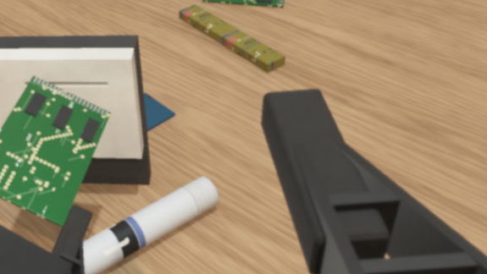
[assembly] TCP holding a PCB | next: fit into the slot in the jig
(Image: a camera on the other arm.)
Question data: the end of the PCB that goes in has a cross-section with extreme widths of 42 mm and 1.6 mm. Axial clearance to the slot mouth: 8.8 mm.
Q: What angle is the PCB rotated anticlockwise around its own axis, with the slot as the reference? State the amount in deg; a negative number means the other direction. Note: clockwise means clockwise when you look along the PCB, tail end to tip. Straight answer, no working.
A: -27
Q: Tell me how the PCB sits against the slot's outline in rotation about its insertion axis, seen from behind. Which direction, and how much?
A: Clockwise, 27 degrees
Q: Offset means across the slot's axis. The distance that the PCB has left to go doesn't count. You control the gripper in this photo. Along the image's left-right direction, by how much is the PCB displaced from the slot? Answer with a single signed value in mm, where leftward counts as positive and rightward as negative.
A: -4.7 mm
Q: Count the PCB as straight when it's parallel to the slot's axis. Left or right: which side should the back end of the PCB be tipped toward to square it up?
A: Right
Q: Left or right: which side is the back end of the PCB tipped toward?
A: Left
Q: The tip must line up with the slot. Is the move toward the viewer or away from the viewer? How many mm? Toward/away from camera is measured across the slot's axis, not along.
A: Away, 2.1 mm
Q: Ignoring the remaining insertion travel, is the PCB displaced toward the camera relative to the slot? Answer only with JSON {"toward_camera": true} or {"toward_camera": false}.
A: {"toward_camera": true}
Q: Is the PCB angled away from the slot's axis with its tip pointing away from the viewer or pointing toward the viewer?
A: Toward
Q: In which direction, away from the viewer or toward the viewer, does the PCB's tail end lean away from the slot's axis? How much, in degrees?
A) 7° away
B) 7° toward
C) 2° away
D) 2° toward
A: A
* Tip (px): (72, 94)
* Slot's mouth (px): (65, 84)
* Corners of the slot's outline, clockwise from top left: (24, 82), (107, 82), (107, 85), (25, 85)
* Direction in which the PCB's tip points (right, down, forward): [0.26, -0.59, 0.76]
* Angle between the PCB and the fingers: 0°
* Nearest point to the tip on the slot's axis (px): (61, 94)
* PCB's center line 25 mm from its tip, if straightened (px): (60, 127)
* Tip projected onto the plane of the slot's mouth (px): (75, 84)
